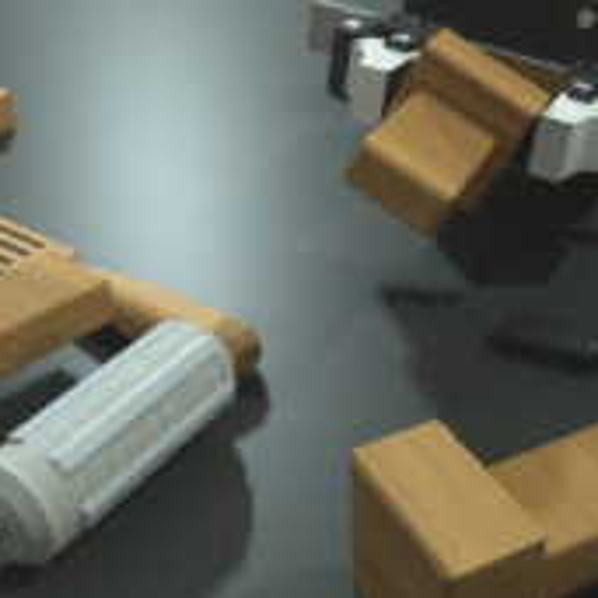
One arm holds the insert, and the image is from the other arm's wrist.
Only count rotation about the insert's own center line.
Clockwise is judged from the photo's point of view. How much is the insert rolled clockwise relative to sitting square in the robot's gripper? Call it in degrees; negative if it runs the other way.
20
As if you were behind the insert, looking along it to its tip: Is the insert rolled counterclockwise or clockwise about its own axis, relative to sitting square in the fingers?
Counterclockwise
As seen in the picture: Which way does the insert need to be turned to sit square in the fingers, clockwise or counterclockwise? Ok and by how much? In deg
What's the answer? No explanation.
Counterclockwise, 20°
